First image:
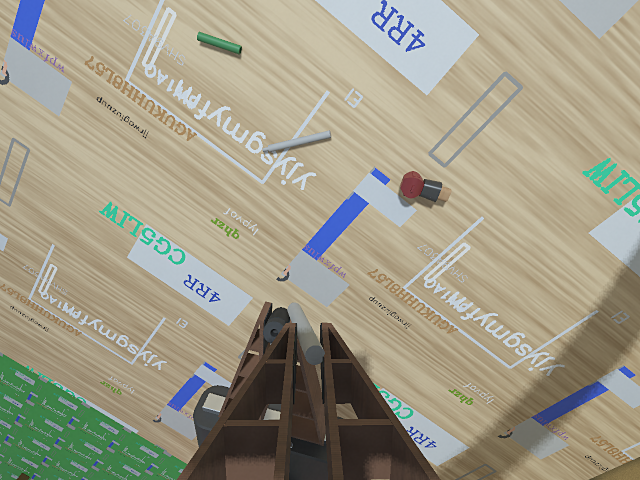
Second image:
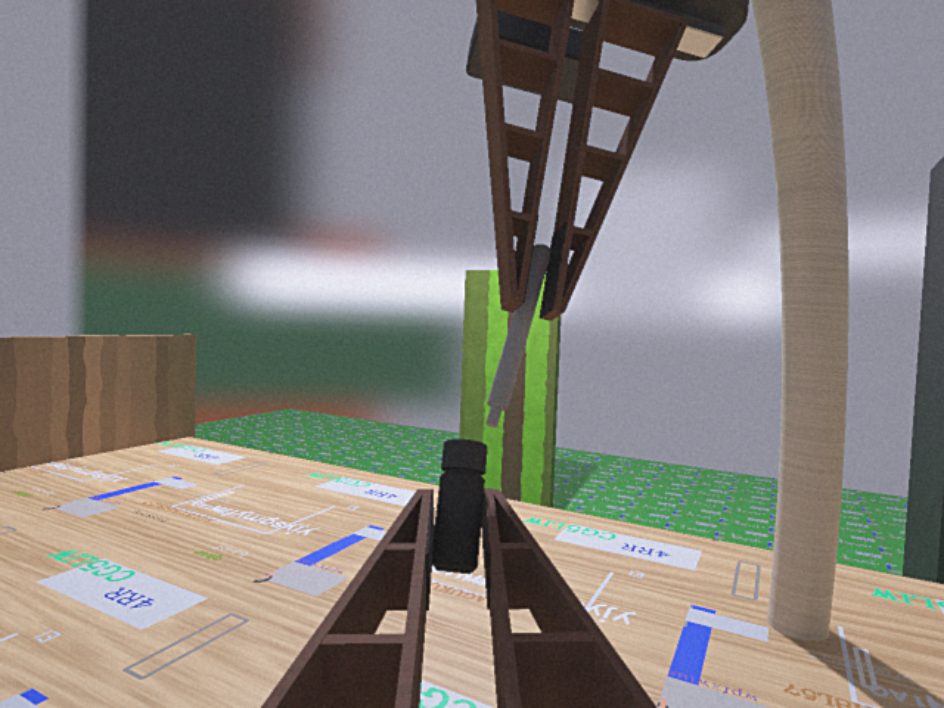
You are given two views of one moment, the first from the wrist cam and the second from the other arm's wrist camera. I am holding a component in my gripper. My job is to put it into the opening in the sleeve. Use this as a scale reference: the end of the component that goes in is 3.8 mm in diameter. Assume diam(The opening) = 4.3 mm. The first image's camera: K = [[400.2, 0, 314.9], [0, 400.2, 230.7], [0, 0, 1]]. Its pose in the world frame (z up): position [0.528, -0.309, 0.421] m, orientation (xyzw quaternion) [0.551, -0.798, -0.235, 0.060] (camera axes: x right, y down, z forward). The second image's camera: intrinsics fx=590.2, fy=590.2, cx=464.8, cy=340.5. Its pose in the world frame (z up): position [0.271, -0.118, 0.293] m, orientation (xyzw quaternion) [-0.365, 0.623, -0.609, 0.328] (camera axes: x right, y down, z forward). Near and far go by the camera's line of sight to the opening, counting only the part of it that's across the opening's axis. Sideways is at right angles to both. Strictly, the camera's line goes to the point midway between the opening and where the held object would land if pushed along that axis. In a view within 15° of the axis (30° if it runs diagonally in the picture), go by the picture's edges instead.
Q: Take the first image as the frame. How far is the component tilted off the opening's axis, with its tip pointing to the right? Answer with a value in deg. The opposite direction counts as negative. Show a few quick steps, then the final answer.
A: Tip at (292, 306)
50 mm back along its center line: (307, 337)
If it were straight, that would be at (281, 337)
The difference has a component of 23.7 px to the right
At about 2.55 px/mm, that's 23.7 / 2.55 = 9.3 mm
Its tail end leans asin(9.3 / 50) = 11° that way, so its tip points to the left
Answer: -11

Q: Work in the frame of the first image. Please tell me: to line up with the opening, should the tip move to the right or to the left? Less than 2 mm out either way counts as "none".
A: left

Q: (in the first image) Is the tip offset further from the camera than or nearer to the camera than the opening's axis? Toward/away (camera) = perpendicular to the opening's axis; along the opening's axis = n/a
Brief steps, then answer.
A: The first image: tip at (292, 306), opening at (274, 333)
The second image: tip at (491, 425), opening at (465, 443)
Let g be the gap along the axis, d the offset away from the first image's camera, and s the offset to the right in the first image
s ≈ 3.9 mm
In the first image it looks -16.0 mm out along the axis: 0.33 g + 0.94 d - 0.02 s = -16.0
In the second image it looks 6.5 mm out along the axis: 0.98 g + 0.2 d + 0.04 s = 6.5
Solving: g = 10.7 mm, d = -20.7 mm
Answer: nearer
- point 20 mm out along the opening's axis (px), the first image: (268, 345)
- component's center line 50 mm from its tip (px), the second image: (529, 293)
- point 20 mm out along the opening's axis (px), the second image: (472, 376)
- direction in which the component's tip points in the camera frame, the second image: [-0.29, 0.88, -0.39]
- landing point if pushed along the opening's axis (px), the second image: (488, 458)
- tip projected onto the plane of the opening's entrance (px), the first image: (294, 301)

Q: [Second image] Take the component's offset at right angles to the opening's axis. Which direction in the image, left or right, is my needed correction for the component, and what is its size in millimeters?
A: Left, 7.2 mm
